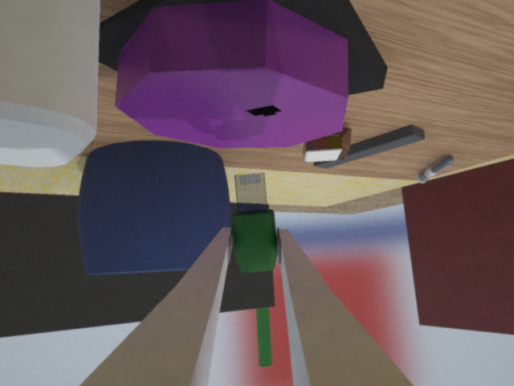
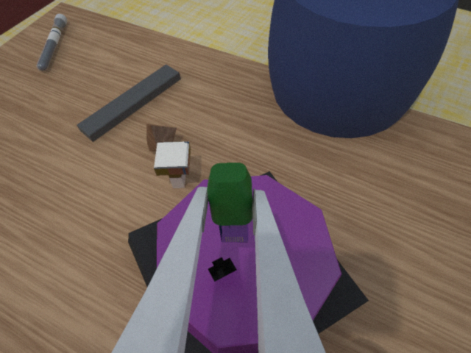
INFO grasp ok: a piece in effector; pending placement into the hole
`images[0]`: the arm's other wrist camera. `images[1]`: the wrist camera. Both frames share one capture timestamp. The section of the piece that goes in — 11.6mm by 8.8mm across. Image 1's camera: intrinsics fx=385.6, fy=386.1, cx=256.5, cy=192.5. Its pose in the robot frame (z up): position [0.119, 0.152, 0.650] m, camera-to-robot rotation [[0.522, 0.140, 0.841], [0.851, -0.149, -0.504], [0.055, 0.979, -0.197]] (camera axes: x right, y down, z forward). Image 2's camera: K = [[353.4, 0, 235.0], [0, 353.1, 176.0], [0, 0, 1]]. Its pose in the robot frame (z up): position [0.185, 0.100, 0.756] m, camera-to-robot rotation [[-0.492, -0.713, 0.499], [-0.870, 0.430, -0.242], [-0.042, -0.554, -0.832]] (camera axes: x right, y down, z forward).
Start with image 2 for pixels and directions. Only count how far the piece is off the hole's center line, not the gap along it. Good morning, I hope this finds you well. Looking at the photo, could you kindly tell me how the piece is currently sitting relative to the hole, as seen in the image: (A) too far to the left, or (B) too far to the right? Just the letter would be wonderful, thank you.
B
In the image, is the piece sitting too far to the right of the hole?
Yes
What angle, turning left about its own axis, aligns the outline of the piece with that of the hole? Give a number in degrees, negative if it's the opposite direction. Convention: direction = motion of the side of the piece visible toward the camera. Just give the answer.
-32
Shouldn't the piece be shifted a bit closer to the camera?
Yes
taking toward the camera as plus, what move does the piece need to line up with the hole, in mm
+5.9 mm
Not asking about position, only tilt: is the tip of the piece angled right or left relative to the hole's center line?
Right
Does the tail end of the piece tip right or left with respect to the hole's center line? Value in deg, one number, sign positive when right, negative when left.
-7
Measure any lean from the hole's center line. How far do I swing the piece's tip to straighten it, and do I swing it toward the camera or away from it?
11°, away from the camera
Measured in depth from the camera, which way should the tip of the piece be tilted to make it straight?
Away from the camera
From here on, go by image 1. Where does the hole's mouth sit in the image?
(263, 110)
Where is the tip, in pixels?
(249, 173)
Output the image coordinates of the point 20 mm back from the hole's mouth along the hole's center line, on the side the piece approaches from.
(262, 161)
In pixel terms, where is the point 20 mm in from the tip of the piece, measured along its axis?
(253, 224)
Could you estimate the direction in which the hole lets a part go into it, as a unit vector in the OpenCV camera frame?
[0.03, -0.99, 0.15]
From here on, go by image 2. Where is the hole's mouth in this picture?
(222, 269)
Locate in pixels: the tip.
(235, 236)
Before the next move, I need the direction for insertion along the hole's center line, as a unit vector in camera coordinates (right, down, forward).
[-0.05, 0.59, 0.80]
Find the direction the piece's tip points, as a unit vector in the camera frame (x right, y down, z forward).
[0.07, 0.74, 0.67]
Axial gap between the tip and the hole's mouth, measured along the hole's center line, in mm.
23.8 mm
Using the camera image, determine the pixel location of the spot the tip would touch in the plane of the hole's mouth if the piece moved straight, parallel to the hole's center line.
(232, 258)
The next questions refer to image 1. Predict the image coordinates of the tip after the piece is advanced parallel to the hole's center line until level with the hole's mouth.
(251, 115)
